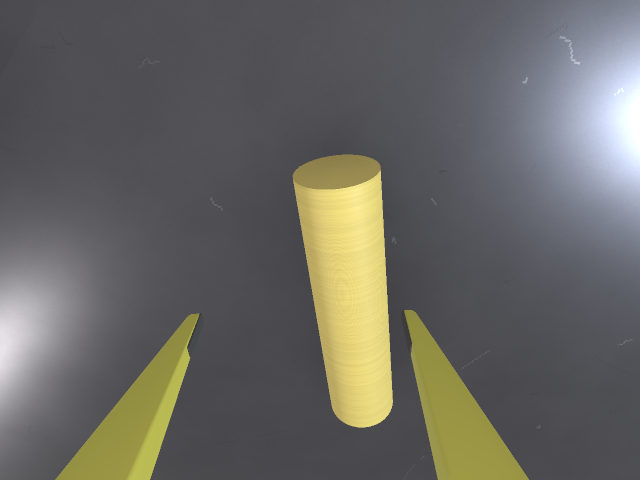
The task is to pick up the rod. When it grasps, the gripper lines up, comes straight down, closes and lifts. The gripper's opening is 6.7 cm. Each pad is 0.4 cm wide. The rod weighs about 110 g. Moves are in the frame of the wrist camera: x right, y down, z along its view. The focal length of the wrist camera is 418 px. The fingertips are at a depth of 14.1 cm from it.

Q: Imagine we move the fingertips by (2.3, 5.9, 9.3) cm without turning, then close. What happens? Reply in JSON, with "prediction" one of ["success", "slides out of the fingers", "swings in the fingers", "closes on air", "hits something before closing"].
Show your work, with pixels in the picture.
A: Open fingertips: (290, 391) and (410, 389)
Their height above the table: 1.3 cm
Way in: clear.
The fingers overlap it by 2.1 cm from their tips.
Width at the pads: 3.3 cm
Once gripped, the pads press on it head-on.
Weight: about 110 g
Center of mass: (351, 305), 6.5 cm horizontally from the middle of where it's gripped
The pads can hold that.
Answer: {"prediction": "success"}

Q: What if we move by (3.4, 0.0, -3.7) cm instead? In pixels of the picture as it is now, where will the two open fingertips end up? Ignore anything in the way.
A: (298, 345) and (571, 341)

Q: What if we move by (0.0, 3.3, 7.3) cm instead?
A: (242, 355) and (373, 353)
